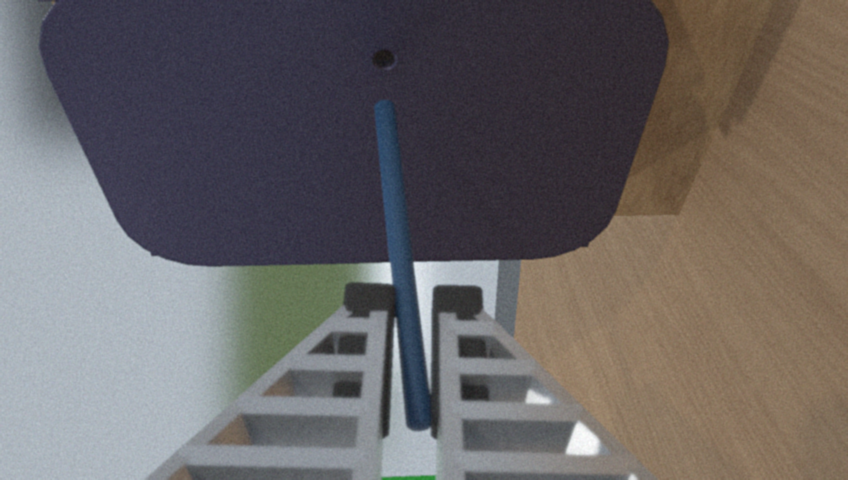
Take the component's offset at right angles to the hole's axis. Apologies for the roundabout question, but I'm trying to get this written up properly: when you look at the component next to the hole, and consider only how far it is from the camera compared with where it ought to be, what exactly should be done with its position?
Move it closer to the camera
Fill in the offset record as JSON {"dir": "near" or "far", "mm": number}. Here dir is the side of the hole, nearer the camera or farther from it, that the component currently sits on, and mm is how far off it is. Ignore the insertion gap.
{"dir": "far", "mm": 6.2}
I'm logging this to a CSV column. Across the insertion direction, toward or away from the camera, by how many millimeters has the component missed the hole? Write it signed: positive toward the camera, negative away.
-6.2
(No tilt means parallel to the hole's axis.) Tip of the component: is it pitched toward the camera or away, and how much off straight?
Toward, 4°
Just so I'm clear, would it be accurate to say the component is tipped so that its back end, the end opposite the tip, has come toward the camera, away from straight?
No
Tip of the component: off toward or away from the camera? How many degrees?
Toward, 4°
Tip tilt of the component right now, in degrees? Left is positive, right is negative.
+4°
